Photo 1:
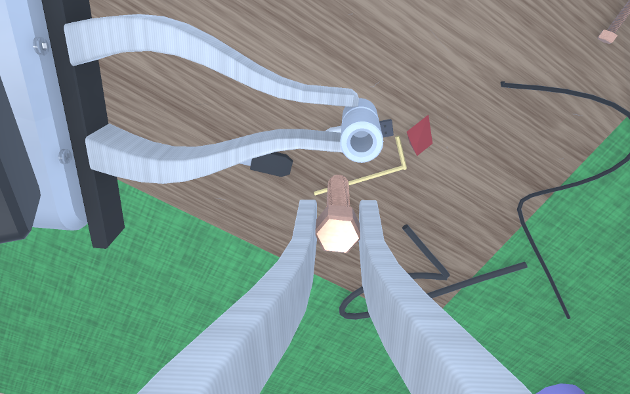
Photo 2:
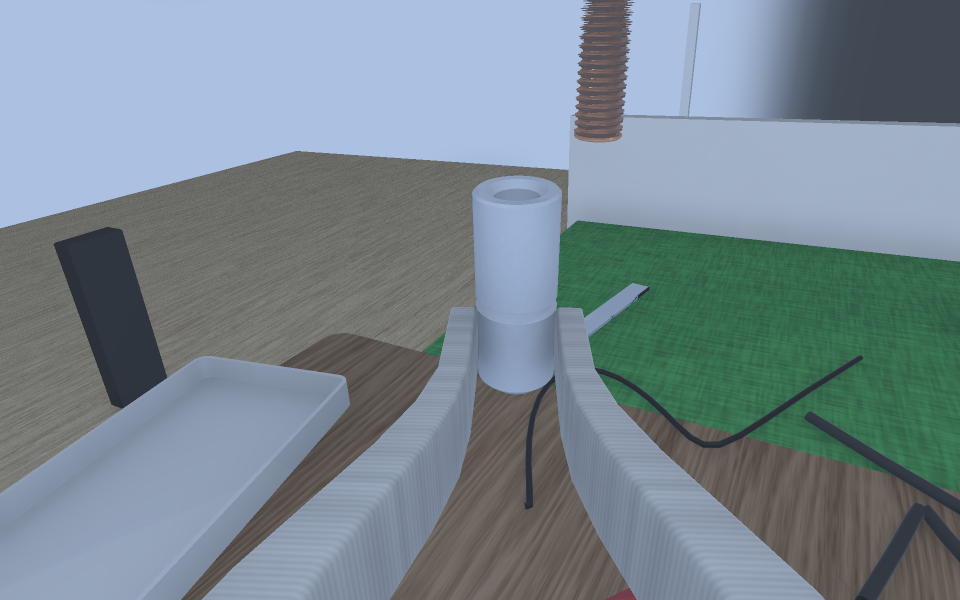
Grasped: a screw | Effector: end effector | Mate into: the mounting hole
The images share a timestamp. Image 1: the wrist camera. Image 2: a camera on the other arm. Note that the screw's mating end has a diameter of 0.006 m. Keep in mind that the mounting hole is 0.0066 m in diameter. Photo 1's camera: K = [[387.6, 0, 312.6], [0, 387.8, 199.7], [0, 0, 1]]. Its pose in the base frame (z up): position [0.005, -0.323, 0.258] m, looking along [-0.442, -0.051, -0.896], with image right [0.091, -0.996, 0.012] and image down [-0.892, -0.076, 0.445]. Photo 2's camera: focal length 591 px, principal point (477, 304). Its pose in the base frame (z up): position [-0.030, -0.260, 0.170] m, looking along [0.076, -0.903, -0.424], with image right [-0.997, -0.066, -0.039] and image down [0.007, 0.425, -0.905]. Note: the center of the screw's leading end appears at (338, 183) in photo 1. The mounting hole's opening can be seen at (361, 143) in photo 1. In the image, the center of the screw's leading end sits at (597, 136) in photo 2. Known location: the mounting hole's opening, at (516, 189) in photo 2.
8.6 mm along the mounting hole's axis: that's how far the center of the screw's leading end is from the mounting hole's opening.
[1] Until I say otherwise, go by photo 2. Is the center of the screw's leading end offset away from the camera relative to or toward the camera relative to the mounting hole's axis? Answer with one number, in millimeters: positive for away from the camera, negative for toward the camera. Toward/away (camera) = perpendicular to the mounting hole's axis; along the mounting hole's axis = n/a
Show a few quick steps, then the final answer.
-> Photo 2: tip at (597, 136), mounting hole at (516, 189)
Photo 1: tip at (338, 183), mounting hole at (361, 143)
Let g be the gap along the axis, d the offset away from photo 2's camera, and s the offset to the right in photo 2
s ≈ 10.2 mm
In photo 2 it looks 6.3 mm out along the axis: 0.94 g + 0.34 d - 0.02 s = 6.3
In photo 1 it looks -7.4 mm across the axis (right is positive): 0.96 d - 0.27 s = -7.4
Solving: g = 8.7 mm, d = -4.8 mm
Answer: -4.8

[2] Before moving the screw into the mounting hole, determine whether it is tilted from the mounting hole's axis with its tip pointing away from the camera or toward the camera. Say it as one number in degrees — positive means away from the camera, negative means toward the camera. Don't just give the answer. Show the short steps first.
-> If it were straight, the screw would be seen about 75° from end-on
It's seen about 77° from end-on
Its rear end leans 77 - 75 = 2° away from the camera, so its tip points toward the camera
Answer: -2
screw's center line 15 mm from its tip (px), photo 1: (338, 208)
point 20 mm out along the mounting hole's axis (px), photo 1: (363, 169)
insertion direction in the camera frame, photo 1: [0.09, -0.45, 0.89]
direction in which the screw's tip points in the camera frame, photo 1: [0.06, -0.46, 0.89]
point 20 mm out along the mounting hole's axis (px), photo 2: (517, 32)
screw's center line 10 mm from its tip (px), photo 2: (604, 48)
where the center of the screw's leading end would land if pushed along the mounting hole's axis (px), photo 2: (592, 203)
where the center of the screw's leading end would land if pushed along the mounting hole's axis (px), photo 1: (339, 172)
